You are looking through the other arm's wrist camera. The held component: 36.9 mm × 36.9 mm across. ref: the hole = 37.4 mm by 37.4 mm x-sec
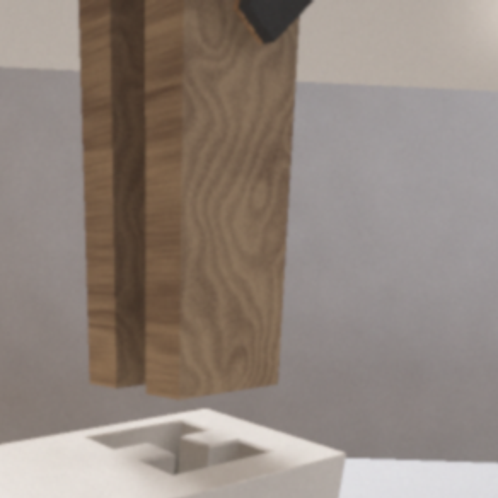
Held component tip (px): (182, 384)
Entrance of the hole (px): (178, 443)
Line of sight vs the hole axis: 73°

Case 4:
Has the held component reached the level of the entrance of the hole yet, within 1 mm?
No
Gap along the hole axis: 17.2 mm
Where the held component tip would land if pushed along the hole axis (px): (178, 443)
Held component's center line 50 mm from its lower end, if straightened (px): (196, 184)

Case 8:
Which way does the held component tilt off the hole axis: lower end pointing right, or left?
Right

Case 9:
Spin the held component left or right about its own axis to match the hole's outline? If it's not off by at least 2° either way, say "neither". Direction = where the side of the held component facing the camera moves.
neither

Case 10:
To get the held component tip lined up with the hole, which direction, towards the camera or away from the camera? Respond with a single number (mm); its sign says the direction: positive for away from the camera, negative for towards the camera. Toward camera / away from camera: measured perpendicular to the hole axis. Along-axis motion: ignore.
0.0

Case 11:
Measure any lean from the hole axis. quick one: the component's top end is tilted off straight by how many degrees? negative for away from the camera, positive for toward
-4°

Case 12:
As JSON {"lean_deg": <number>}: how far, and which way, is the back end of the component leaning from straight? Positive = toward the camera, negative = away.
{"lean_deg": -4}
